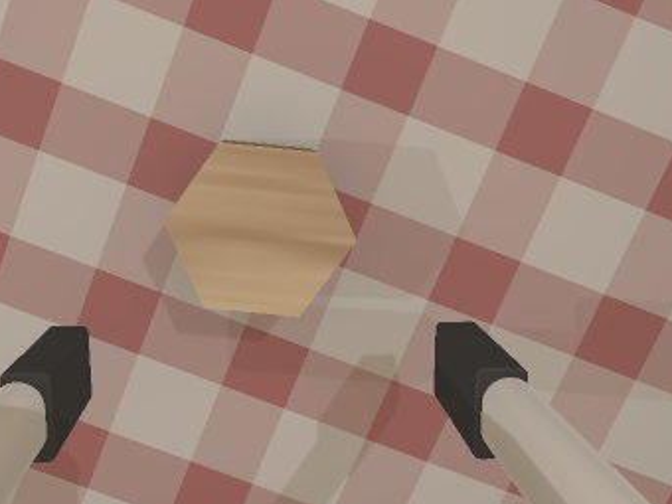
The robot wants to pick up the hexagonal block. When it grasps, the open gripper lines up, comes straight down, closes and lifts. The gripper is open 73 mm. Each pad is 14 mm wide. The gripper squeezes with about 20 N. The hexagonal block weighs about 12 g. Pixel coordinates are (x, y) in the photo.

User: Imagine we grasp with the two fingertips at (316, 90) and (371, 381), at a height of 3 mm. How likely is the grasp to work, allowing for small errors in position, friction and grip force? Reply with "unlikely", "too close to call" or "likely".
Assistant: too close to call
